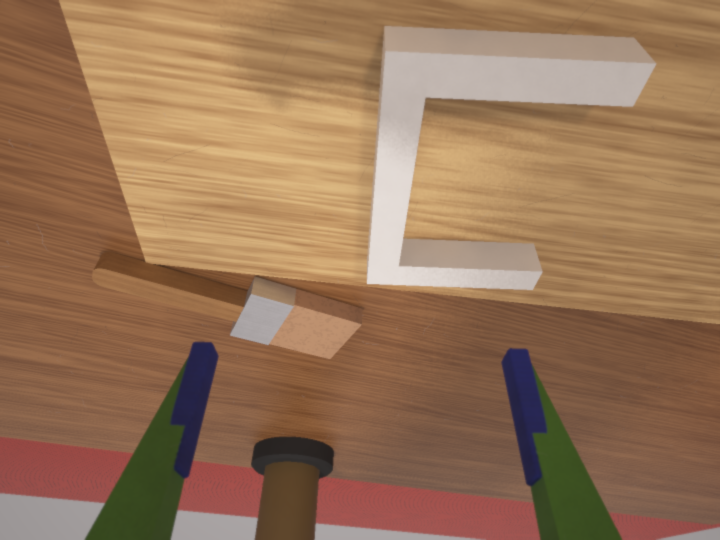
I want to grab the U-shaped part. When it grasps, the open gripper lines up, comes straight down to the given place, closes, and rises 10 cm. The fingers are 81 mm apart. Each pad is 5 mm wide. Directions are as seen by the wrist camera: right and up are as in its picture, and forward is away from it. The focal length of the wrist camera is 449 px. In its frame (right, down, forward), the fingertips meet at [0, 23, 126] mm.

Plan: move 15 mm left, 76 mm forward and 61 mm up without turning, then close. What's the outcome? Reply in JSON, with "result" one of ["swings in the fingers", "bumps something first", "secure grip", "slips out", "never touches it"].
{"result": "secure grip"}
